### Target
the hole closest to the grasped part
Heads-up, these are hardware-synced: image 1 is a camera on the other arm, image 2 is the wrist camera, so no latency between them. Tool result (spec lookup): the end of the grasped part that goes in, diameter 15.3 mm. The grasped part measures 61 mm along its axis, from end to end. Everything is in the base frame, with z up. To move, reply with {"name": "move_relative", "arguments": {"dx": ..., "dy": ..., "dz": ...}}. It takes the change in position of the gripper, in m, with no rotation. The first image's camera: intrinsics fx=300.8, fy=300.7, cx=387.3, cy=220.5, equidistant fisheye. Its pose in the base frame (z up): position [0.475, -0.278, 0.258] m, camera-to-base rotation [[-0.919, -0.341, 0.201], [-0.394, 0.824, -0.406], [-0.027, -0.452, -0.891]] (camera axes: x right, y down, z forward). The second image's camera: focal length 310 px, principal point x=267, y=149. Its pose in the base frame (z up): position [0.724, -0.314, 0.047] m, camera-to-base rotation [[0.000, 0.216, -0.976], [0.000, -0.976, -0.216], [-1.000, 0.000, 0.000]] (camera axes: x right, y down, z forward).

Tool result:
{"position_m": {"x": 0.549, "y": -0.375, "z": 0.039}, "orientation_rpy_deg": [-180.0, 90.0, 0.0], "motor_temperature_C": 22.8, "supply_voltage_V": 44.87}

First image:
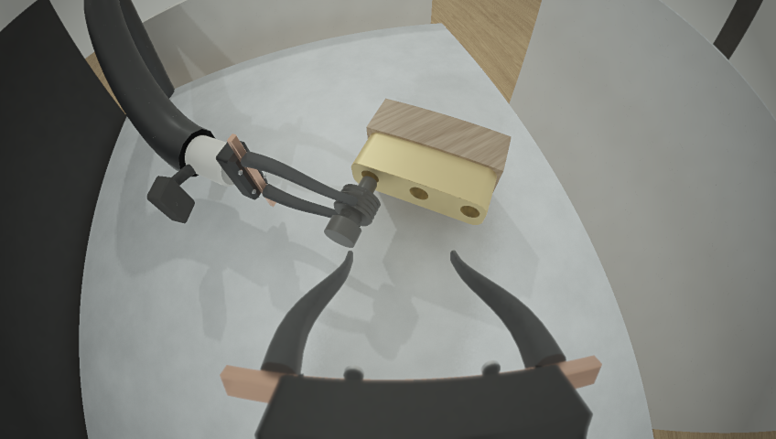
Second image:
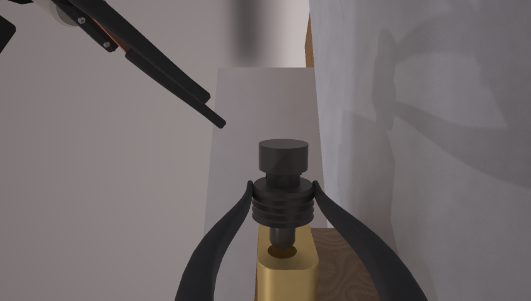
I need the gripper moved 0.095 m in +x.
{"name": "move_relative", "arguments": {"dx": 0.095, "dy": 0.000, "dz": 0.000}}
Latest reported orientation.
[-180.0, 90.0, 0.0]
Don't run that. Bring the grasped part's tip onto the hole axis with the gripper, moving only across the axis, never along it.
{"name": "move_relative", "arguments": {"dx": 0.002, "dy": 0.000, "dz": 0.000}}
